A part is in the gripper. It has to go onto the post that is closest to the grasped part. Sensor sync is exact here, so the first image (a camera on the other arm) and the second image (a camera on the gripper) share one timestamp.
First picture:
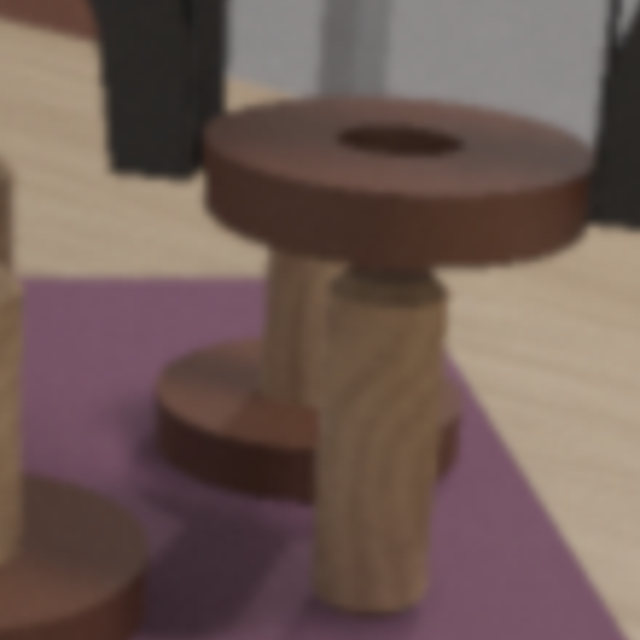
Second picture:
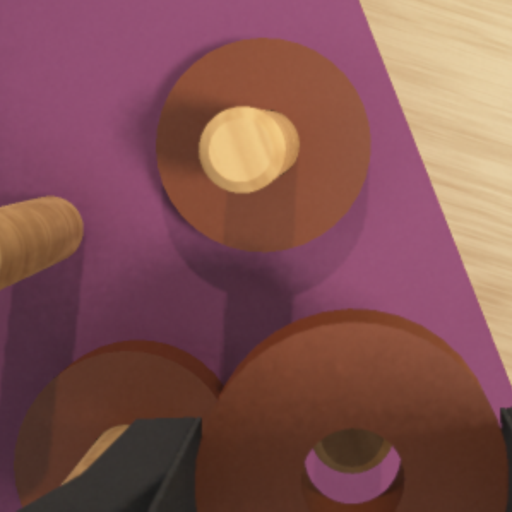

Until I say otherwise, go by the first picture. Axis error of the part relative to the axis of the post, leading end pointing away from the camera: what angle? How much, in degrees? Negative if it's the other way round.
0
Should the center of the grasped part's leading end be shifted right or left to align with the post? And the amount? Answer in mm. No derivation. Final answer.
0 mm
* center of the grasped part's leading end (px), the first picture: [394, 212]
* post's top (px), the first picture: [390, 272]
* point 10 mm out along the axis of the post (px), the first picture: [396, 190]
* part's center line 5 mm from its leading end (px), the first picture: [397, 170]
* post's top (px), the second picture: [352, 434]
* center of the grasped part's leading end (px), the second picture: [352, 454]
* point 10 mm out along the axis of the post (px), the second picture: [352, 461]
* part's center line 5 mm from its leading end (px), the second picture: [352, 469]
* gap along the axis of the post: 7 mm
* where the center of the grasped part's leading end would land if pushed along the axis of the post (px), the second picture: [352, 435]
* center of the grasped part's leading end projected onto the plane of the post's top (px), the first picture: [390, 272]
